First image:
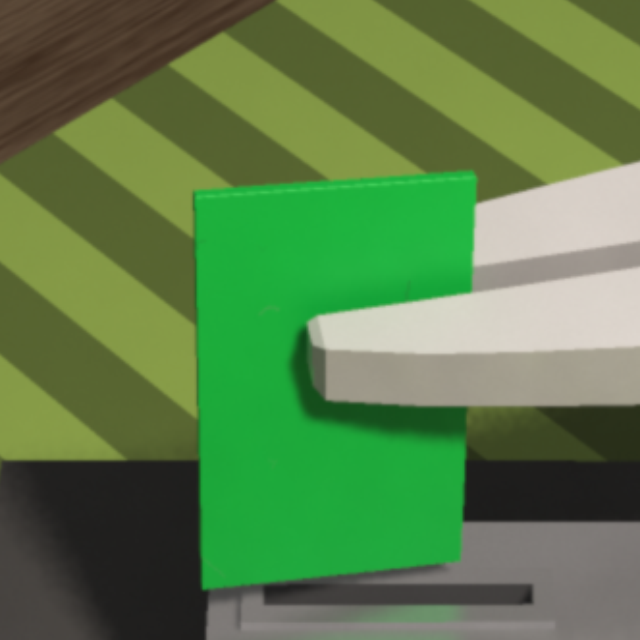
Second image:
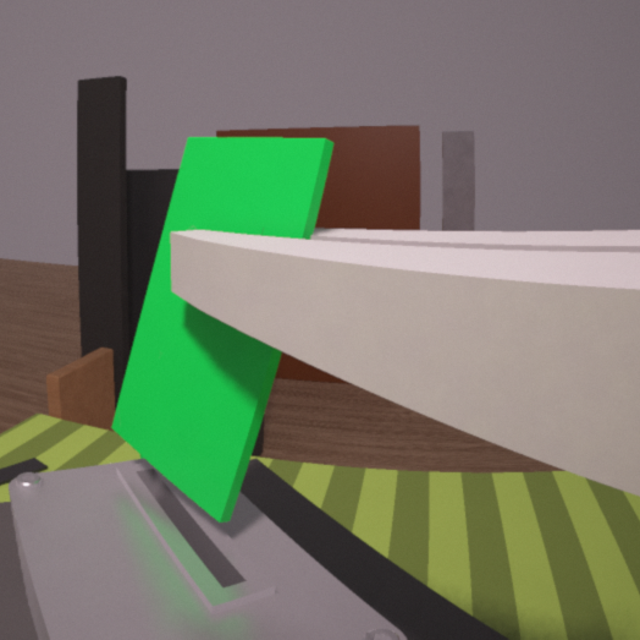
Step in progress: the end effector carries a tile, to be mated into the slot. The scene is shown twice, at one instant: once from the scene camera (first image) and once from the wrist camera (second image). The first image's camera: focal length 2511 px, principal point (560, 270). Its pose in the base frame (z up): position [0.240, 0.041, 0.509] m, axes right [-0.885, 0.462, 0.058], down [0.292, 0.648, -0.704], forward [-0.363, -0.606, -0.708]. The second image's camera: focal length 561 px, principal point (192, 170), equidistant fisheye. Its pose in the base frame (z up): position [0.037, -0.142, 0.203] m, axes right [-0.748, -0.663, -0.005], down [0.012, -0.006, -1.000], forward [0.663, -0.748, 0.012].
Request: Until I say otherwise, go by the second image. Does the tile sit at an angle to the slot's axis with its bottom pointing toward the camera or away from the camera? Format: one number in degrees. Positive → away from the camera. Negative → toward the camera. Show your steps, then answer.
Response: If it were straight, the tile would be seen about 60° from end-on
It's seen about 66° from end-on
Its top leans 66 - 60 = 6° away from the camera, so its bottom points toward the camera
Answer: -6
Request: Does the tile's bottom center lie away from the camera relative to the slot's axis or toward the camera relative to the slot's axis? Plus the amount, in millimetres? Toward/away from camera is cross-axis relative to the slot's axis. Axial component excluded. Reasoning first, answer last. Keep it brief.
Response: The second image: bottom at (162, 470), slot at (182, 519)
The first image: bottom at (332, 571), slot at (398, 594)
Let g be the gap along the axis, d the offset away from the second image's camera, and s the offset to the right in the second image
s ≈ -4.3 mm
In the second image it looks 12.2 mm out along the axis: 0.82 g + 0.57 d + 0.01 s = 12.2
In the first image it looks -12.6 mm across the axis (right is positive): -0.94 d + 0.34 s = -12.6
Solving: g = 6.7 mm, d = 11.8 mm
Answer: away, 11.8 mm
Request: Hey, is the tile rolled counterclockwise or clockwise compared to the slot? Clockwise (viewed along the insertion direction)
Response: counterclockwise
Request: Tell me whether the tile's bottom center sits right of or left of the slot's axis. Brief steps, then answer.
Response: Bottom at (162, 470), slot at (182, 519)
Gap along the axis ≈ 6.7 mm
Pushed straight in, it lands at (163, 493)
Its miss has a component of 18.5 px left
Scale that way ≈ 4.3 px/mm
Offset = 18.5 / 4.3 = 4.3 mm
Answer: left
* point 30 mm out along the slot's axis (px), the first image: (400, 492)
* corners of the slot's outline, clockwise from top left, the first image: (263, 584), (532, 583), (533, 604), (262, 605)
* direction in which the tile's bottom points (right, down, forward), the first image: [-0.05, 0.87, 0.49]
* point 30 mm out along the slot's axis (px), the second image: (180, 402)
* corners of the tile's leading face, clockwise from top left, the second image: (111, 428), (120, 428), (229, 521), (219, 523)
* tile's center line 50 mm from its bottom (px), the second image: (216, 272)
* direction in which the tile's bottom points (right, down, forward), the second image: [-0.25, 0.96, -0.11]
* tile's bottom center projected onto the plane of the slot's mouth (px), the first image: (332, 593)
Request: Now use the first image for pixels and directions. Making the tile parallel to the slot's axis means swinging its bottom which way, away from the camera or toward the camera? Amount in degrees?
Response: away, 16°
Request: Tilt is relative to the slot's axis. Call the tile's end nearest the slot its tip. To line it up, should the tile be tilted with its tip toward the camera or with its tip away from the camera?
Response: Tilt it 16° with its tip away from the camera.
